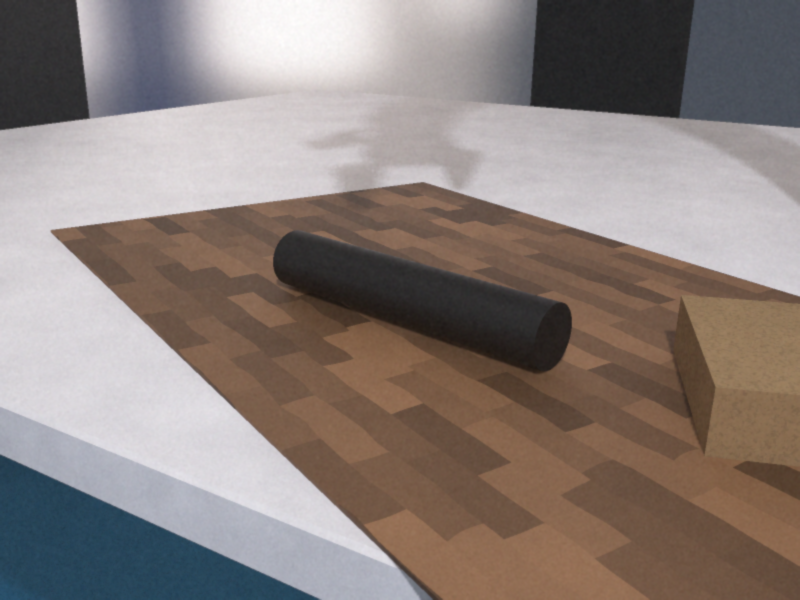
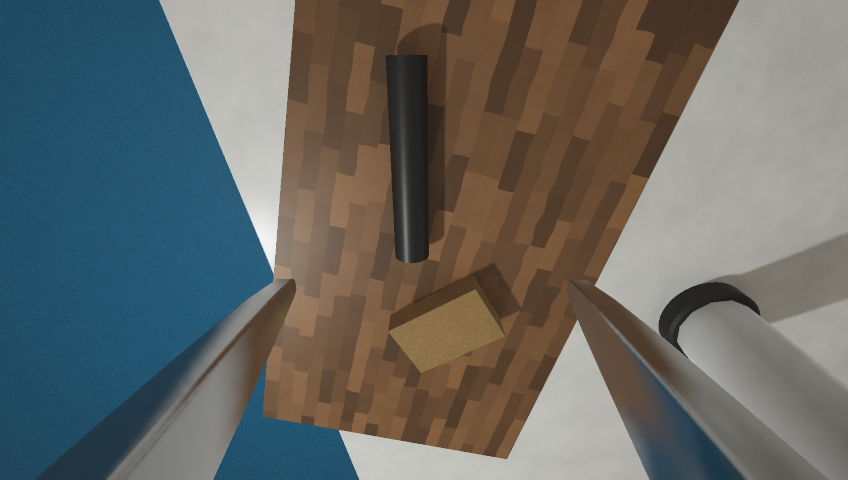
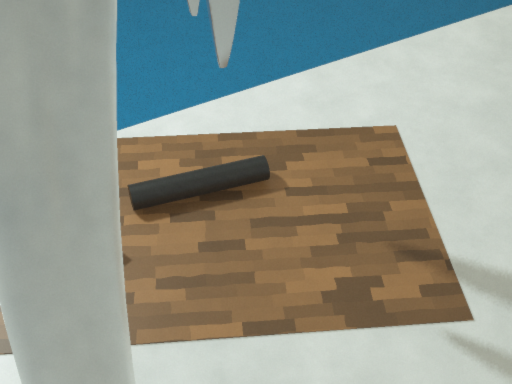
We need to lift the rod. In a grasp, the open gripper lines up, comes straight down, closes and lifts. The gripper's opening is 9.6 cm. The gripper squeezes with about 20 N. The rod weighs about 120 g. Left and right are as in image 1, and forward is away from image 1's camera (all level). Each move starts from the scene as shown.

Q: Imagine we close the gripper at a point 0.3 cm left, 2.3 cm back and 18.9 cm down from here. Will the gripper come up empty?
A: Yes.

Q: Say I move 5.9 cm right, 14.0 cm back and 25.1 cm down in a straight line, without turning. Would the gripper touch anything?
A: Yes.

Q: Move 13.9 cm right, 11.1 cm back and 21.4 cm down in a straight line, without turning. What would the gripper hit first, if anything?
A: The sponge

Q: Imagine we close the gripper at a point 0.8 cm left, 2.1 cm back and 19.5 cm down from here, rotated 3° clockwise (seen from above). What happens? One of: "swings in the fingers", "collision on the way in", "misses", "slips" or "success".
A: slips

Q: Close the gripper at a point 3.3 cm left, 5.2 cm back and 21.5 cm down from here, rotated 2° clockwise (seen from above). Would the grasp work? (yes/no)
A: no

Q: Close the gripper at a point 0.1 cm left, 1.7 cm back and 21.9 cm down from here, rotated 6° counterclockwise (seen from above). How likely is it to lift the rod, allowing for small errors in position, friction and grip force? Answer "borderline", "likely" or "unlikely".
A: likely
